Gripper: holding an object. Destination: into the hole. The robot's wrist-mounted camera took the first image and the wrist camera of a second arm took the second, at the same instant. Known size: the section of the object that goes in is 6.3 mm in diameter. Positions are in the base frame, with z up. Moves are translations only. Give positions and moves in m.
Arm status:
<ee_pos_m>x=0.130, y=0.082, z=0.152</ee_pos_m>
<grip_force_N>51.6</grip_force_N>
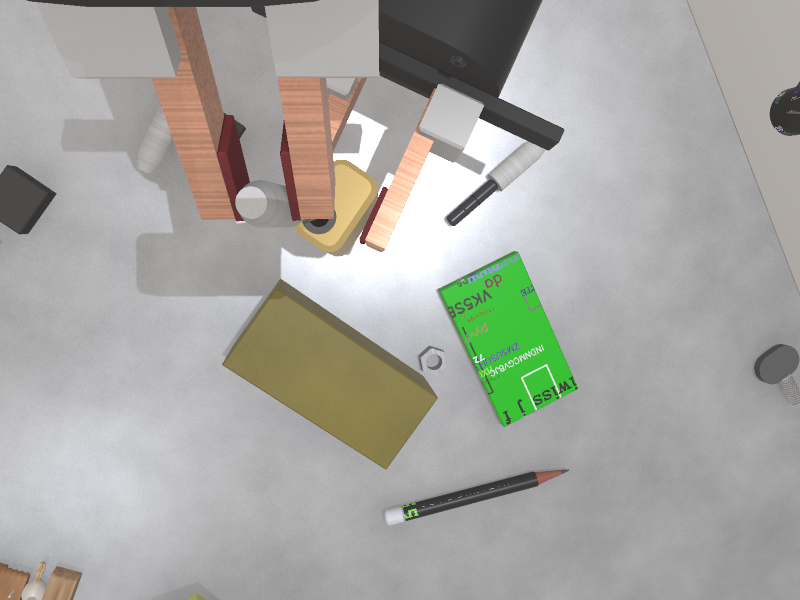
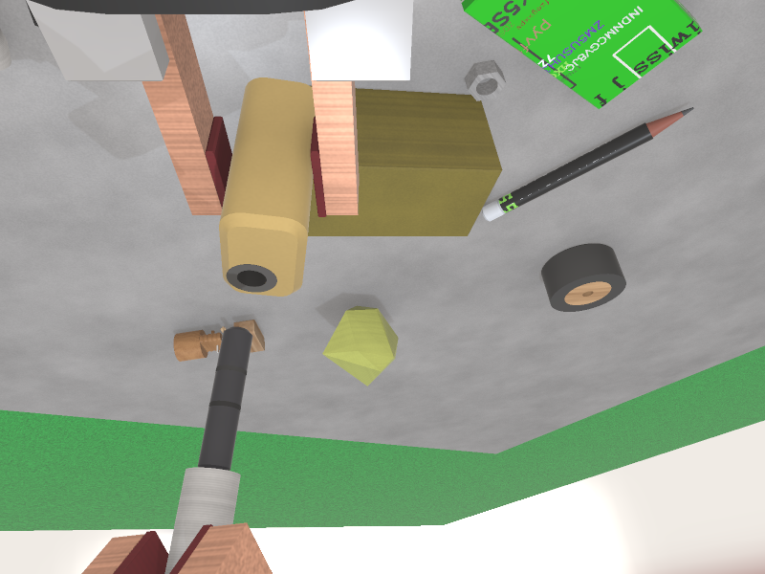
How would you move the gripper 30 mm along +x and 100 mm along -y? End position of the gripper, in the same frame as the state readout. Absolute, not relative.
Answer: x=0.160, y=-0.018, z=0.152
